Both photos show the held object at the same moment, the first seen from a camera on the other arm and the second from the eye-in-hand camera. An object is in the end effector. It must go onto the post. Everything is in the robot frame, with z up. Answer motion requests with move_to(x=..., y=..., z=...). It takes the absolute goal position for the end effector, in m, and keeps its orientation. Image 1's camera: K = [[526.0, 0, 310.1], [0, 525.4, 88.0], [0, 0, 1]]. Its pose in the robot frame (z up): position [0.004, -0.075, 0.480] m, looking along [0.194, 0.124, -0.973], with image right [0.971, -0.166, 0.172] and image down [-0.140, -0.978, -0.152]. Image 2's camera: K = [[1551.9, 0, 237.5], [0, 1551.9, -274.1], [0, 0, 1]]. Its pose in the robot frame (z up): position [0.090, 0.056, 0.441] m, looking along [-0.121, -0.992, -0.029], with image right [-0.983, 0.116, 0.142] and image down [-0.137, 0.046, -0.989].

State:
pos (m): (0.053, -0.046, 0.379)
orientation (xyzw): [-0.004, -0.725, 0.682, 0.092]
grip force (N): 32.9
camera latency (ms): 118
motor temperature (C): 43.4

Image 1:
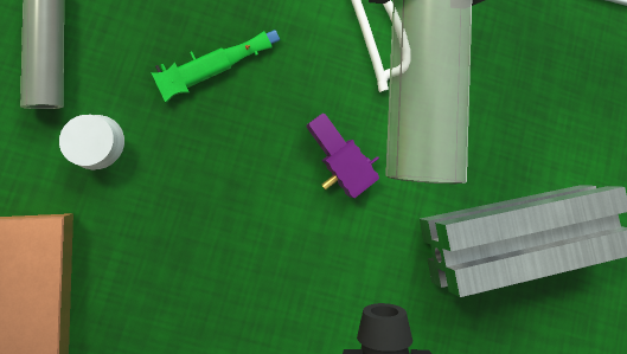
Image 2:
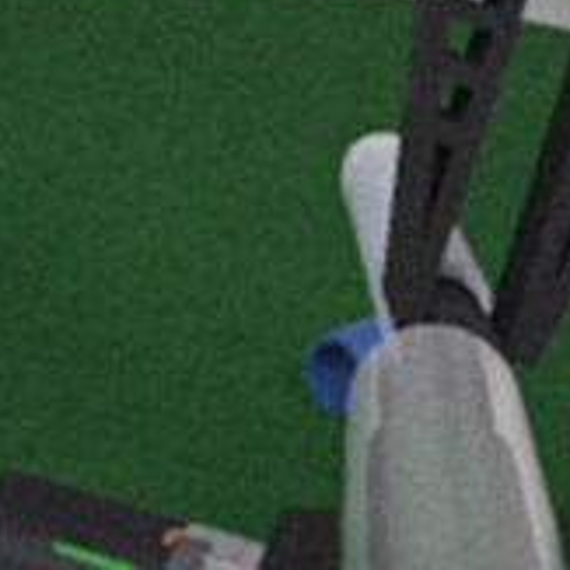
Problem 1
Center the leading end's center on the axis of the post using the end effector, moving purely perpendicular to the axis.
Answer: move_to(x=0.046, y=-0.044, z=0.374)
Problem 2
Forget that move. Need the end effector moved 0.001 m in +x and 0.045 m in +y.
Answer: move_to(x=0.054, y=-0.001, z=0.379)
